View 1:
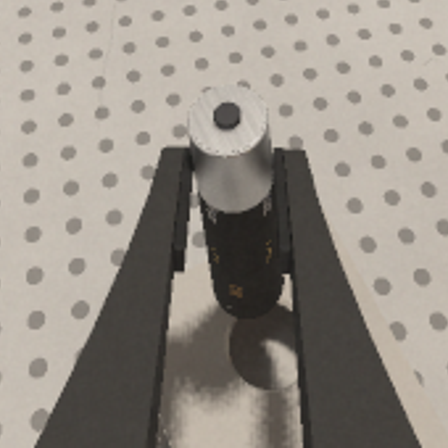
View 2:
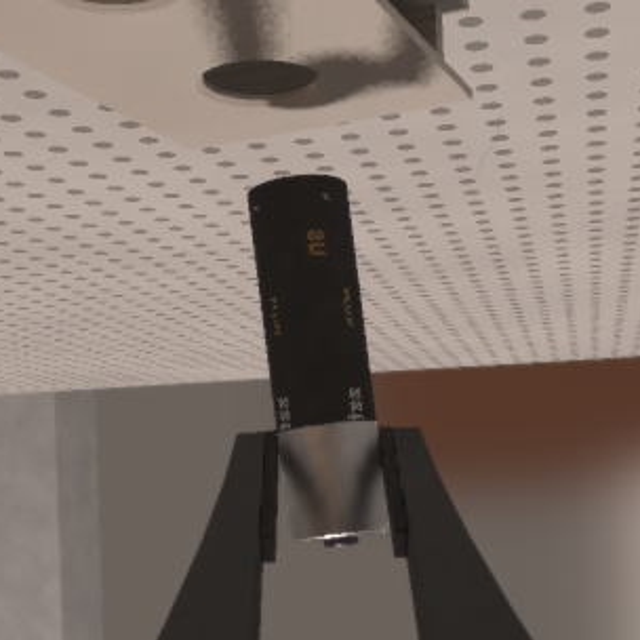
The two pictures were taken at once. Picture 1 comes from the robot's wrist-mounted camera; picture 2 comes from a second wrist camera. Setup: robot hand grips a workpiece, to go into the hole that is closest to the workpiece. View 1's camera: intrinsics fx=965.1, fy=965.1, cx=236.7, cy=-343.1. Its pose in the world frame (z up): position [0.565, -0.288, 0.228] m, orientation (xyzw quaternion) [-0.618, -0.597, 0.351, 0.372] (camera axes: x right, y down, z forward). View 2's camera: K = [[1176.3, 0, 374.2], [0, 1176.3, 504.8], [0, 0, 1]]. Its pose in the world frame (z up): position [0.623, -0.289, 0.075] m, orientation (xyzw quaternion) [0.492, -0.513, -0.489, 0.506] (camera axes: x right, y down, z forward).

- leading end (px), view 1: (248, 281)
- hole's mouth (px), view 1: (269, 342)
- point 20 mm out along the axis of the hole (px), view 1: (271, 285)
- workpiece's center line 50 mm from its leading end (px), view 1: (227, 118)
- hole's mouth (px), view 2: (261, 85)
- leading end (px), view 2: (296, 188)
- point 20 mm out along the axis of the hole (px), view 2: (266, 228)
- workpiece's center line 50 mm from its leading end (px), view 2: (340, 536)
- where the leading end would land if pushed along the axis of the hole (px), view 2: (293, 95)
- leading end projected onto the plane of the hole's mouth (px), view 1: (247, 318)
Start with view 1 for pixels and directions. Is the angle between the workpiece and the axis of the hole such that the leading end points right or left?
right
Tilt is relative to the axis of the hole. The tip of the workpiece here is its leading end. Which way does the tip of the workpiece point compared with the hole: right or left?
Right
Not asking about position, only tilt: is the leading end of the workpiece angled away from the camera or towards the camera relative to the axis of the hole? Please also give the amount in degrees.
0°
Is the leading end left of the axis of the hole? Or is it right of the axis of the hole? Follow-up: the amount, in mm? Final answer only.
left, 5 mm
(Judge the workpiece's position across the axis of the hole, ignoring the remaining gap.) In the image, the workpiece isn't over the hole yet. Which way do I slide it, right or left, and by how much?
Right, 5 mm
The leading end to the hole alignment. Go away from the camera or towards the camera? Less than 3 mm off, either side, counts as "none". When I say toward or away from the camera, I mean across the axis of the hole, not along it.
towards
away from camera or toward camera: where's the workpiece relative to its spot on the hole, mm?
away from camera, 4 mm
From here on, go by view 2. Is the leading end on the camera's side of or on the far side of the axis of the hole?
far side
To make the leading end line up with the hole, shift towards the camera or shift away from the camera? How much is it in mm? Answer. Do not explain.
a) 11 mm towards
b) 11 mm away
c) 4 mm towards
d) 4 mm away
c
